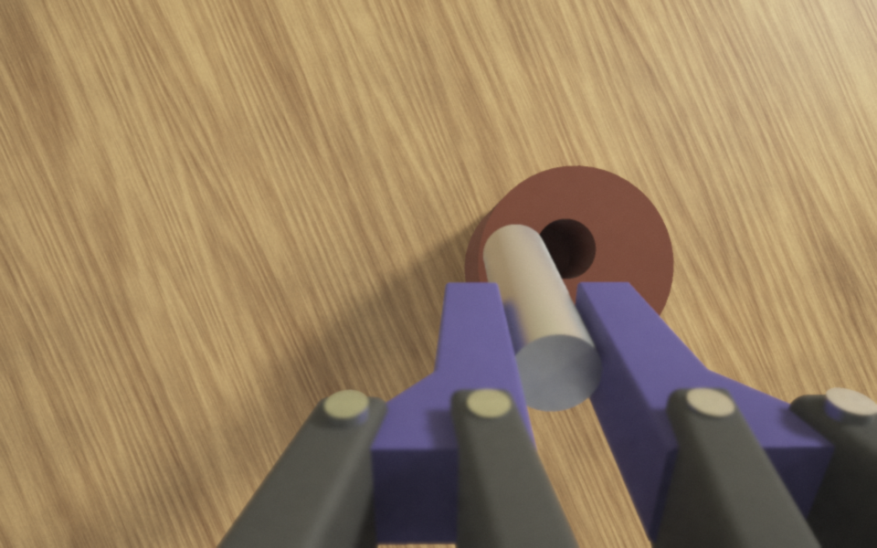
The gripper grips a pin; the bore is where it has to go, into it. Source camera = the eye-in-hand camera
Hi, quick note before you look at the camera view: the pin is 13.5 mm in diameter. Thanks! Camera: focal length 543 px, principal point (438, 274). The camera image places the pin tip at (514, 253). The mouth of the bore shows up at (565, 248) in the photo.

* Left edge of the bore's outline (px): (535, 248)
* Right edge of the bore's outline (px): (595, 248)
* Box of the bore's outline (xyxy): [535, 218, 595, 279]
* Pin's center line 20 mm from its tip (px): (528, 295)
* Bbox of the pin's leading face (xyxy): [483, 224, 544, 281]
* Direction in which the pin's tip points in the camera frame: [-0.01, -0.42, 0.91]
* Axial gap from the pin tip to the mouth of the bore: 7.5 mm
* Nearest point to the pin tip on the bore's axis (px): (575, 246)
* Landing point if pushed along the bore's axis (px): (508, 255)
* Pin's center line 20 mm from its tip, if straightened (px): (533, 247)

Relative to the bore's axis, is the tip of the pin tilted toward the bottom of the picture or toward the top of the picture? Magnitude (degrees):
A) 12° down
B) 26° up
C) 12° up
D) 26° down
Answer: B

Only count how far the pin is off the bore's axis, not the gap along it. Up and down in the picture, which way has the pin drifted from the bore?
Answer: Down

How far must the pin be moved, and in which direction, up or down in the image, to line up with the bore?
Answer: 1.6 mm up

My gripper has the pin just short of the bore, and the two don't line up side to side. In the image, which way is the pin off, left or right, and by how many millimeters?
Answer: Left, 13.6 mm

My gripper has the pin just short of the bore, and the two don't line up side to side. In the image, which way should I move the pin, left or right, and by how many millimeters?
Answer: Right, 13.6 mm
